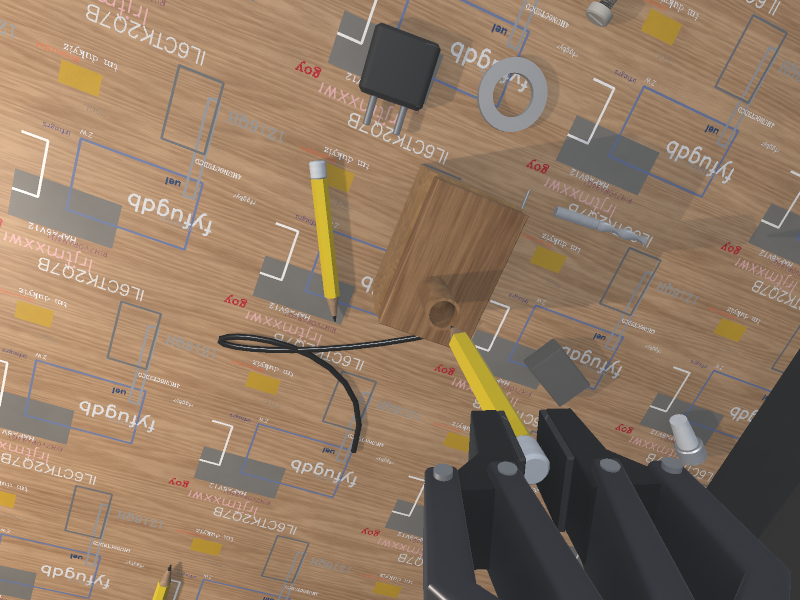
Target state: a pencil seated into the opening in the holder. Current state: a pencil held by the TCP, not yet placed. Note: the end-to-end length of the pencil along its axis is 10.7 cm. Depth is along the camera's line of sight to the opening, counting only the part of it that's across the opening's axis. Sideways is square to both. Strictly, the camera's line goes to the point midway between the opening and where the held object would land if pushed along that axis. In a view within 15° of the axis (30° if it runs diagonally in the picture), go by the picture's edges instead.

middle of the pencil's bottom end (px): x=451, y=326
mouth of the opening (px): x=443, y=314
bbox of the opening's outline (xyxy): [429, 301, 457, 327]
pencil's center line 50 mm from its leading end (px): x=479, y=375
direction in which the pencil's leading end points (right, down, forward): [-0.12, -0.32, 0.94]
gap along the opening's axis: 5.8 mm
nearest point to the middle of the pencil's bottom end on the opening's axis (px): x=445, y=318
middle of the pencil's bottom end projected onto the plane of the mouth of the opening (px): x=449, y=322
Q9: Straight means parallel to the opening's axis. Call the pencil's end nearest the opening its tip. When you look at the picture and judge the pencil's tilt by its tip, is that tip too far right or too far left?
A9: The tip is too far left.
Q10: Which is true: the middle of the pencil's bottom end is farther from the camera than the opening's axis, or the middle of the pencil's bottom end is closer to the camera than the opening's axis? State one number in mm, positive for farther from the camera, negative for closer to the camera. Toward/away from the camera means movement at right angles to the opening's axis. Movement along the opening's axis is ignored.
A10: 4.8
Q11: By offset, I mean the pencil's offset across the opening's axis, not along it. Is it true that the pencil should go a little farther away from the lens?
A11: No
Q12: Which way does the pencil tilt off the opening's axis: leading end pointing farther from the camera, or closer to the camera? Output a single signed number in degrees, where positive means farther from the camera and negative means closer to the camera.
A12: -1
